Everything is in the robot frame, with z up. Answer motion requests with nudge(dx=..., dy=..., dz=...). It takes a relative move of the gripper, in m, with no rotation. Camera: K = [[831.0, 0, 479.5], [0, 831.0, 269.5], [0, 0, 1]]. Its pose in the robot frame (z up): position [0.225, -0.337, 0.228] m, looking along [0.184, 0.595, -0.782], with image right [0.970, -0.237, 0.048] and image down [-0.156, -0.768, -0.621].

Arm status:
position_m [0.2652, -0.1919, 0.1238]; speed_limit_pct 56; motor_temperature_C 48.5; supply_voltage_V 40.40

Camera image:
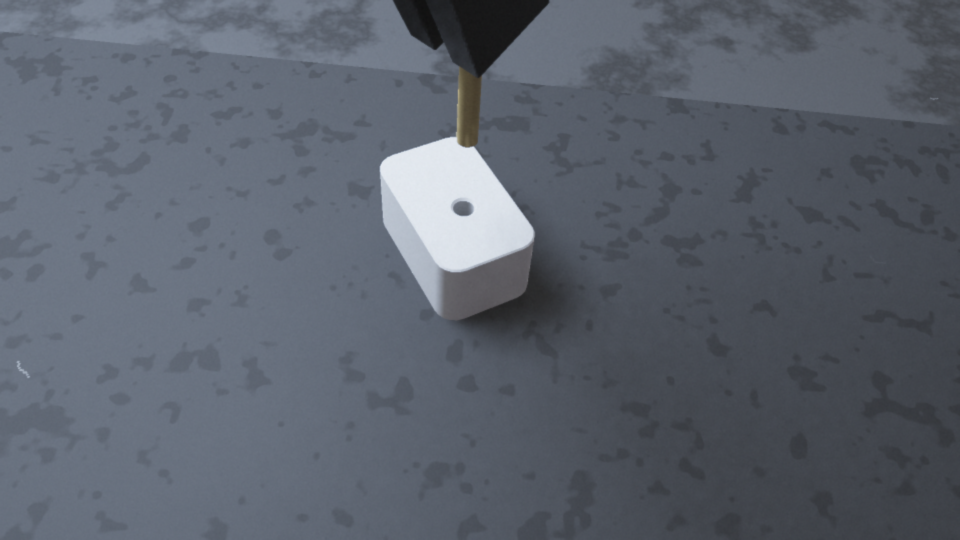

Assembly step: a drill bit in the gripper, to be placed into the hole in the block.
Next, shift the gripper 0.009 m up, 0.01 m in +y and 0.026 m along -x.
nudge(dx=-0.0260, dy=0.0100, dz=0.0090)

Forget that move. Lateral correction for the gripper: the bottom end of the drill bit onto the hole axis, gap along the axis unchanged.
nudge(dx=-0.0001, dy=0.0000, dz=0.0000)
